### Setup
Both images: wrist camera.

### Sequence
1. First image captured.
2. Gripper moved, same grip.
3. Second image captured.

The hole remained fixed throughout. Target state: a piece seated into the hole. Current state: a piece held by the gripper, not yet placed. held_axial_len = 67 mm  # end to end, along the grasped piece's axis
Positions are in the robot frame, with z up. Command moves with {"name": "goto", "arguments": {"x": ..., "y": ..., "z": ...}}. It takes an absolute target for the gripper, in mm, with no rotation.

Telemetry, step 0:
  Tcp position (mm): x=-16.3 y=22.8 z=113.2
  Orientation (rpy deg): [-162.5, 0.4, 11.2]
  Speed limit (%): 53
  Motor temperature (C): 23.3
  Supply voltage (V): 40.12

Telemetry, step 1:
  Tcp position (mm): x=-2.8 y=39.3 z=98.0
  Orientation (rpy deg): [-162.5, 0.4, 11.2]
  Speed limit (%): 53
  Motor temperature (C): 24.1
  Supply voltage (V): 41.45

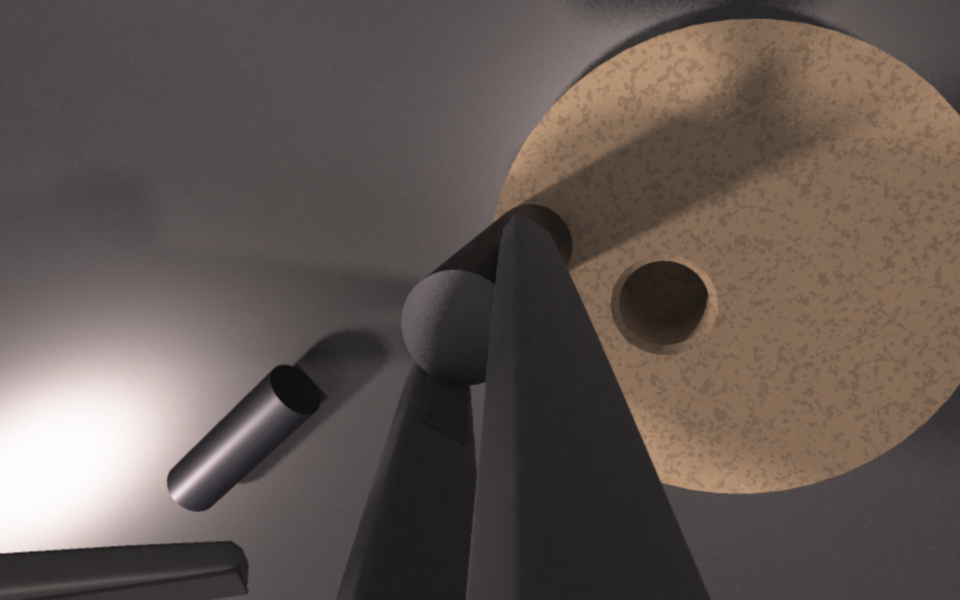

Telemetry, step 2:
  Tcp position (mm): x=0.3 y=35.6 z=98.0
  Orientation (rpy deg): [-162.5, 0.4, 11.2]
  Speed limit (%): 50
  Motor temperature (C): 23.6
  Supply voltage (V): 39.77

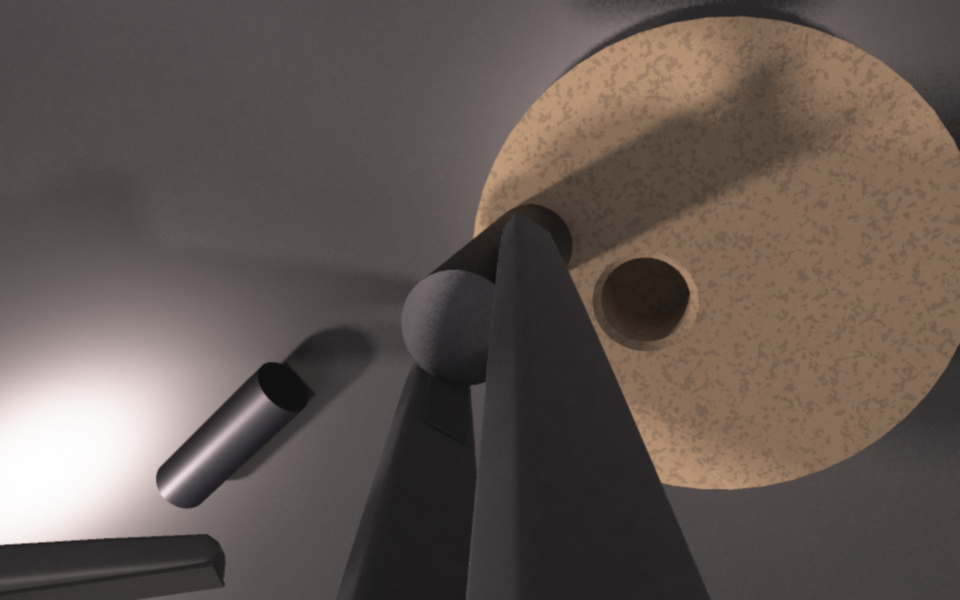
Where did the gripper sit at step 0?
x=-16.3 y=22.8 z=113.2
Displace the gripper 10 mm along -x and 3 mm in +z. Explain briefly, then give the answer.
Now at x=0.3 y=35.6 z=98.0
Move by x=-10.0 y=0.0 z=3.0
x: 0.3 - 10.0 = -9.7
y: 35.6 + 0.0 = 35.6
z: 98.0 + 3.0 = 101.0
Answer: {"name": "goto", "arguments": {"x": -9.7, "y": 35.6, "z": 101.0}}
